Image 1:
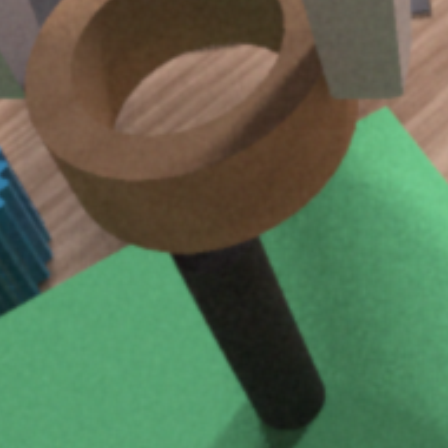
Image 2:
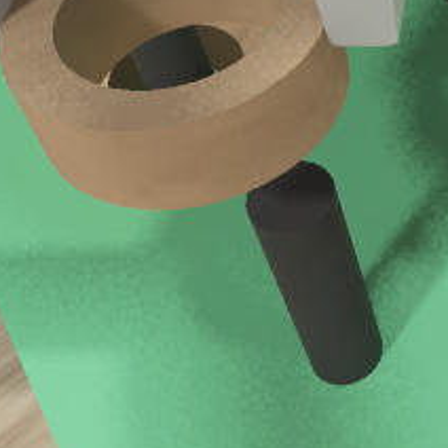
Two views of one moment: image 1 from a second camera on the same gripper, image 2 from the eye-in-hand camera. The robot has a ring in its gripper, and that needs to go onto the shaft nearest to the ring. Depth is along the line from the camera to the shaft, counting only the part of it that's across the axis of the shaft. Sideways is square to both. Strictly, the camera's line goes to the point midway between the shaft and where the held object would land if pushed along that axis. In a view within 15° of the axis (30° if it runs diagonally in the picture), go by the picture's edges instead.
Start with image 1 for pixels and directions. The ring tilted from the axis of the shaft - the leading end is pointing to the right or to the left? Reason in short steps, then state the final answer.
Leading end at x=210, y=124
10 mm back along its center line: x=174, y=41
If it were straight, that would be at x=177, y=38
The difference has a component of 3.7 px to the left
At about 13.1 px/mm, that's 3.7 / 13.1 = 0.3 mm
Its rear end leans asin(0.3 / 10) = 2° that way, so its leading end points to the right
=> right

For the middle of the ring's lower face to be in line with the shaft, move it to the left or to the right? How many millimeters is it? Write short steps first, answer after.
Leading end at x=210, y=124, shaft at x=210, y=234
Gap along the axis ≈ 15.6 mm
Pushed straight on, it lands at x=255, y=235
Its miss has a component of 41.4 px to the right
Scale that way ≈ 10.81 px/mm
Offset = 41.4 / 10.81 = 3.8 mm
=> 3.8 mm left

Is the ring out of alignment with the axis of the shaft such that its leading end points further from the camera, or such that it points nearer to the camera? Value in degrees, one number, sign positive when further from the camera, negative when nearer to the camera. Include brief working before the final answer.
Leading end at x=210, y=124
10 mm back along its center line: x=174, y=41
If it were straight, that would be at x=177, y=38
The difference has a component of 2.1 px nearer to the camera
At about 8.93 px/mm, that's 2.1 / 8.93 = 0.2 mm
Its rear end leans asin(0.2 / 10) = 1° that way, so its leading end points further from the camera
=> 1
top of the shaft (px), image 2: x=290, y=196
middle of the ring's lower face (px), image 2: x=200, y=92
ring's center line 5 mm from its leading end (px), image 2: x=185, y=51
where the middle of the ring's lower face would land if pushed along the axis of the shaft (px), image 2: x=244, y=196
